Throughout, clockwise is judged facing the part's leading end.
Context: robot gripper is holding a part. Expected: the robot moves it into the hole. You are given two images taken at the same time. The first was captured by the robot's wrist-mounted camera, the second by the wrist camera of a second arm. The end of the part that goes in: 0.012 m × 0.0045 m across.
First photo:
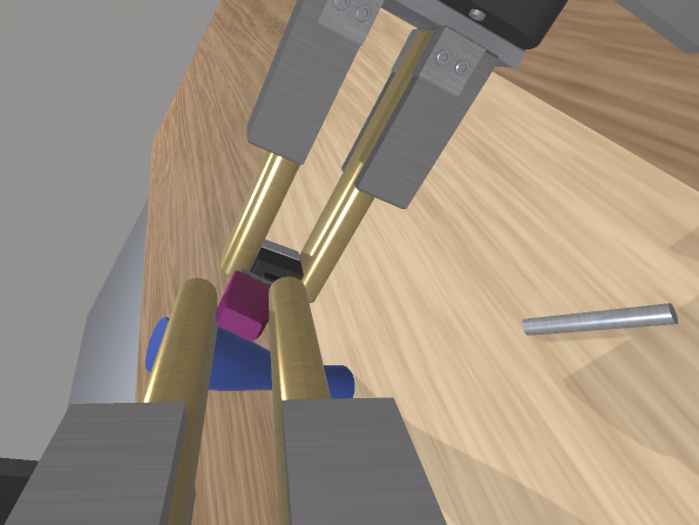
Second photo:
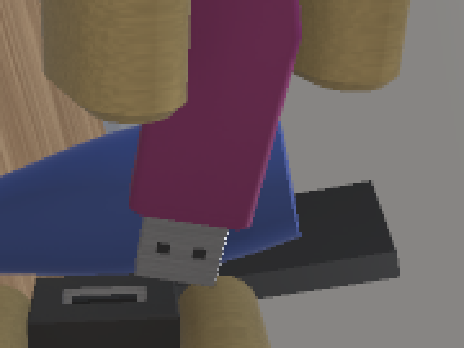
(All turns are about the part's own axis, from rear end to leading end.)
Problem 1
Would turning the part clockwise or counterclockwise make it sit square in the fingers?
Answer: clockwise
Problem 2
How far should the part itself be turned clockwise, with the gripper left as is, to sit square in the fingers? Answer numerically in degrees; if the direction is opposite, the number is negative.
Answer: 26.7
